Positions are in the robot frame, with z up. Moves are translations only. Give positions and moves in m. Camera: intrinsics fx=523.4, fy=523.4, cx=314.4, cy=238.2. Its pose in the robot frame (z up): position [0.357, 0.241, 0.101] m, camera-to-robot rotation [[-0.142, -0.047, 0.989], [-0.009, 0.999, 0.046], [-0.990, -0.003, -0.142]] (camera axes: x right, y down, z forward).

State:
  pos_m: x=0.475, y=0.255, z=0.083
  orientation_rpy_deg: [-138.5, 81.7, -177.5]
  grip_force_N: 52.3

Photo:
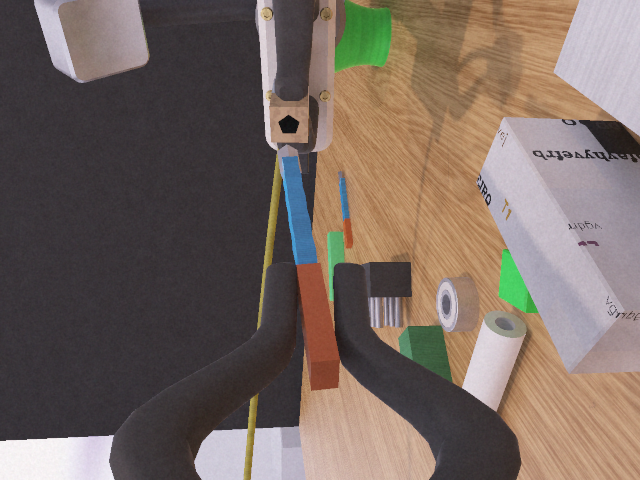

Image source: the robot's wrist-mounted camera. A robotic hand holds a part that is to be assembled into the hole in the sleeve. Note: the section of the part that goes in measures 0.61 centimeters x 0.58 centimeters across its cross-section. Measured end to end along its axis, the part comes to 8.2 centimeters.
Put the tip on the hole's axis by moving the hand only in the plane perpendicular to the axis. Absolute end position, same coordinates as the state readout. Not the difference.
x=0.473, y=0.252, z=0.083

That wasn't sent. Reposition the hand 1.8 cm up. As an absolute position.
x=0.475, y=0.255, z=0.101
